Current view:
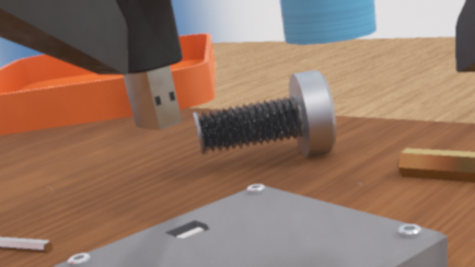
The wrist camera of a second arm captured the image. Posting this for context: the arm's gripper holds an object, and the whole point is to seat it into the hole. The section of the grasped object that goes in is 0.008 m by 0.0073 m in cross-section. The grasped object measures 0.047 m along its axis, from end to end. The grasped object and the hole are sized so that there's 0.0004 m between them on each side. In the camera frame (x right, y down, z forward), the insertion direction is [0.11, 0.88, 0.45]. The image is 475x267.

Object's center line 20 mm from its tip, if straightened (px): (139, 24)
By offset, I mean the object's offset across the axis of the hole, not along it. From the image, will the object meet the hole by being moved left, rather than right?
No
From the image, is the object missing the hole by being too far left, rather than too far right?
Yes
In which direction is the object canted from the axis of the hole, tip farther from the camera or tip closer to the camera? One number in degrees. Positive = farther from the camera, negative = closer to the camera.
2
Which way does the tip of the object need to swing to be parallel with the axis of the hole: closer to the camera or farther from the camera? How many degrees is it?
Closer, 2 deg
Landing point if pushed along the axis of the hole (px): (185, 235)
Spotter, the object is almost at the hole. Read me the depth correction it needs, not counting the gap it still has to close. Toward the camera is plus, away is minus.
-2.8 mm
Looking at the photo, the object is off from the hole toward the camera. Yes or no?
Yes
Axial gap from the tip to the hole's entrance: 25.8 mm
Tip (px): (161, 123)
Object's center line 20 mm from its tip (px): (138, 24)
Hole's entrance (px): (189, 229)
